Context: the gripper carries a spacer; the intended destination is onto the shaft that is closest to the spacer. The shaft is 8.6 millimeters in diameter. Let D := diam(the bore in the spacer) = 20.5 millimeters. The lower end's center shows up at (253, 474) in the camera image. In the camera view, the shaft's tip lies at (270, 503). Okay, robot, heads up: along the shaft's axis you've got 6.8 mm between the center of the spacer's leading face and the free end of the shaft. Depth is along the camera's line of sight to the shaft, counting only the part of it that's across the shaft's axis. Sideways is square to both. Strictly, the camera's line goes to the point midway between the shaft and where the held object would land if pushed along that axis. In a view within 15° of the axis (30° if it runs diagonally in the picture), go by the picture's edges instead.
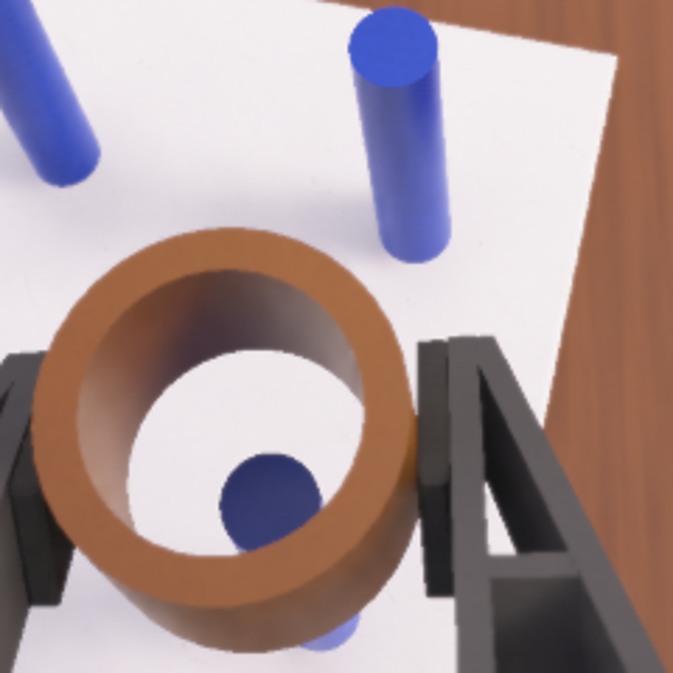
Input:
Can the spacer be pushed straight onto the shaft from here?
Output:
Yes. It's lined up and straight, so guide it straight on.

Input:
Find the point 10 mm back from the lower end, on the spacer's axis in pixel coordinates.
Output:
(236, 441)

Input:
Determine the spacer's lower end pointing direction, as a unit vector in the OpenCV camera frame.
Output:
[0.12, 0.50, 0.86]

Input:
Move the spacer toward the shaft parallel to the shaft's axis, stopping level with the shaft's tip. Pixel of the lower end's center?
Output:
(264, 495)
